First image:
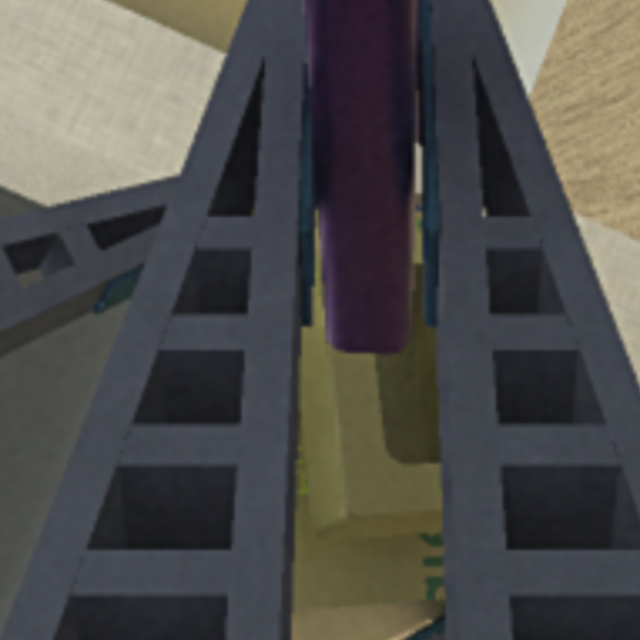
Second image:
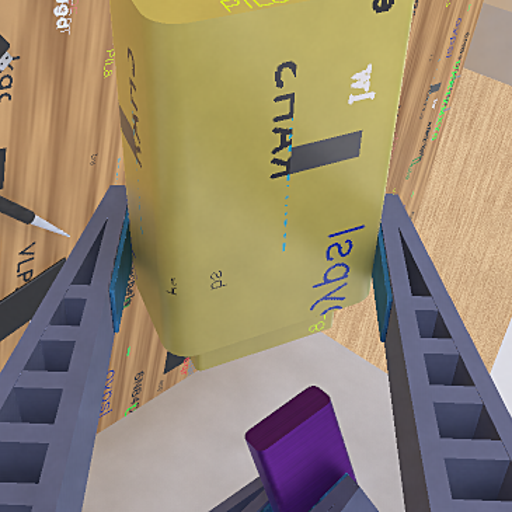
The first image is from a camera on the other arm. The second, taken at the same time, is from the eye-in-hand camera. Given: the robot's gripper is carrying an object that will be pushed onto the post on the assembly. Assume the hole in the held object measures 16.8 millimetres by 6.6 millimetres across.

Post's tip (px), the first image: (372, 251)
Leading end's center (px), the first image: (412, 361)
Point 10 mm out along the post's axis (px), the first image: (374, 311)
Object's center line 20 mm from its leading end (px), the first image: (343, 417)
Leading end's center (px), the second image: (250, 318)
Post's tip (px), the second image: (287, 417)
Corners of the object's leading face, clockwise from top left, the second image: (167, 309), (296, 270), (334, 328), (196, 373)
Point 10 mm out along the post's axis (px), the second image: (272, 374)
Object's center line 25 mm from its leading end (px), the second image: (253, 207)
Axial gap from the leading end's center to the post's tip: 20.3 mm
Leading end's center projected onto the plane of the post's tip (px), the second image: (281, 406)
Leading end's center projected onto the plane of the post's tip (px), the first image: (413, 244)

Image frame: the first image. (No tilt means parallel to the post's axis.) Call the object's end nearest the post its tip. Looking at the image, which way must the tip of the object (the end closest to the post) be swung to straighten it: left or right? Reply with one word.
left

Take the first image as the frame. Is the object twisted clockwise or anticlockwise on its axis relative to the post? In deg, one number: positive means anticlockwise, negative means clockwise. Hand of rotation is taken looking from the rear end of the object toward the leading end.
-11

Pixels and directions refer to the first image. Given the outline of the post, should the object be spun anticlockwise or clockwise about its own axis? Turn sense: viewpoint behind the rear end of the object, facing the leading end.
Anticlockwise

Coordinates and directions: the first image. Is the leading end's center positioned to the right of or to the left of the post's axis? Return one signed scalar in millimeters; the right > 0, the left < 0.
3.1

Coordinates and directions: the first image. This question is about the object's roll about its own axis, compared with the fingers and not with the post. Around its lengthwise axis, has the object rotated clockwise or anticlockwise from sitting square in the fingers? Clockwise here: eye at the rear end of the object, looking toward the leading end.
Anticlockwise

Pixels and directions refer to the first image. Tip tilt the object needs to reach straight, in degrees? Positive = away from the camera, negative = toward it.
+9°

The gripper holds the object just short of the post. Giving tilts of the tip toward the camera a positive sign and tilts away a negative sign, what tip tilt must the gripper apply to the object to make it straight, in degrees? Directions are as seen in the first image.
-9°

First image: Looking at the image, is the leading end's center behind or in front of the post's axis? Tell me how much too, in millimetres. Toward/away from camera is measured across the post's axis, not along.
Behind, 0.6 mm
